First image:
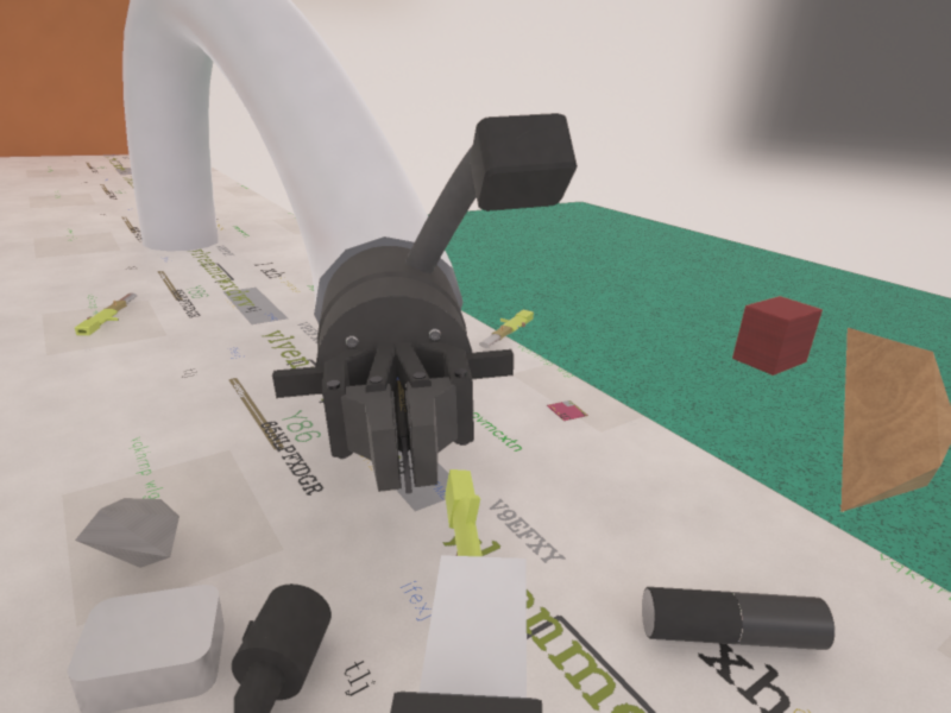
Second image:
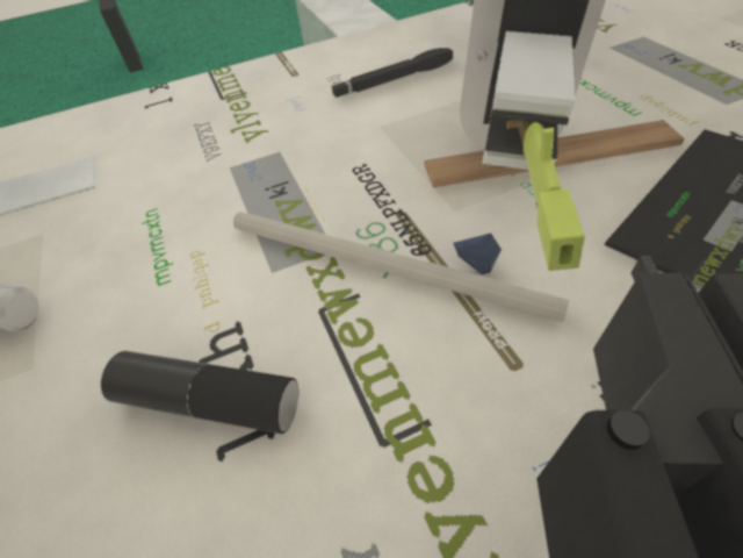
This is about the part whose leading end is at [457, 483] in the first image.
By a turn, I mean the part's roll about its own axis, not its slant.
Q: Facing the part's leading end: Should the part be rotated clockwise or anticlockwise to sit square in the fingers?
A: Clockwise

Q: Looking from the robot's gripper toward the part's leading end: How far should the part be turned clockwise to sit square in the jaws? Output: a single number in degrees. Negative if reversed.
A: -11

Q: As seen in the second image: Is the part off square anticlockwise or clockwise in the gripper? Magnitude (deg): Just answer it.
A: 11° anticlockwise

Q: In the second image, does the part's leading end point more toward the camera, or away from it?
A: Toward

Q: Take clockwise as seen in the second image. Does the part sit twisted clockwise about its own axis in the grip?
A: No
